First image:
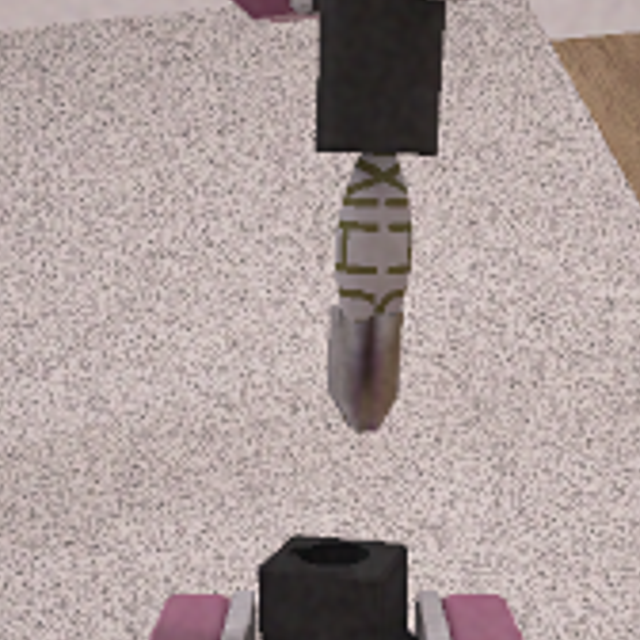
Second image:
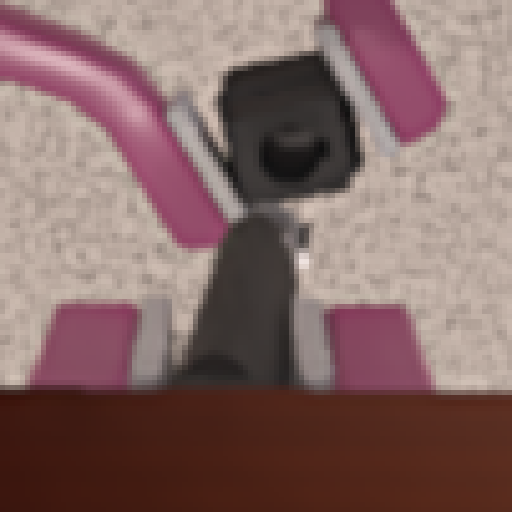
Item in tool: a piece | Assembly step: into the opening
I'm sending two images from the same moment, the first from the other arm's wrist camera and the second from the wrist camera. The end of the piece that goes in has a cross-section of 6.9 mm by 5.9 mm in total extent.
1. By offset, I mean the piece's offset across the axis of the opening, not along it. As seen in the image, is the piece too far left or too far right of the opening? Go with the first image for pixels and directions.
Too far right

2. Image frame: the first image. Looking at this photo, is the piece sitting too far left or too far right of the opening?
It's sitting too far right.

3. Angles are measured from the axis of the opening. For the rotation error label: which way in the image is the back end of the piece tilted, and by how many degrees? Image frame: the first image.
Right, 3°

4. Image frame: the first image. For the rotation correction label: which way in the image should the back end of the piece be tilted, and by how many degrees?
Left, 3°

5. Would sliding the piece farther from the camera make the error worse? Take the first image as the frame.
Yes
